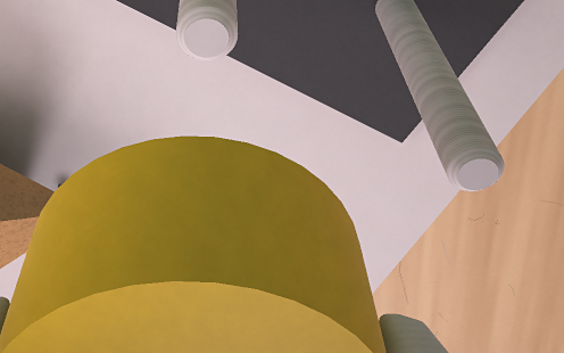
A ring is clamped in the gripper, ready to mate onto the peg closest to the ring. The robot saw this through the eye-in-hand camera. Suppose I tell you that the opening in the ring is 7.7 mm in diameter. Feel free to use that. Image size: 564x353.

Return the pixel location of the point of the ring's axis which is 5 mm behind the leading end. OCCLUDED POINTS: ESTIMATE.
(193, 319)
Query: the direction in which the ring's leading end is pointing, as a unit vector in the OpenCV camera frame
[0.01, -0.45, 0.89]
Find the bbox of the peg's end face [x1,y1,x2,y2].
[184, 18, 228, 57]
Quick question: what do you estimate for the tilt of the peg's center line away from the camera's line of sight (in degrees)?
28.8
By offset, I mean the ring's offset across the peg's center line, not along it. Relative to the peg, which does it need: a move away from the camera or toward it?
toward
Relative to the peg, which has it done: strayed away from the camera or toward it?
away
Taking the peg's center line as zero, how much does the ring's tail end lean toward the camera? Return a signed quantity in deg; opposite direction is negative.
0.0
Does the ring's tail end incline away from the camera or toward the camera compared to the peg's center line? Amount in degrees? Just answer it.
0.0°
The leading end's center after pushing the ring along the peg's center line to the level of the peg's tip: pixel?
(203, 71)
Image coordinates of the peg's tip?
(206, 38)
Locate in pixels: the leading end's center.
(195, 267)
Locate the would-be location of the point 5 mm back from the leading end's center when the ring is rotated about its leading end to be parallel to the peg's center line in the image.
(193, 319)
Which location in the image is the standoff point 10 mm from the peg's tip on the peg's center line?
(205, 85)
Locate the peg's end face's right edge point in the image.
(228, 39)
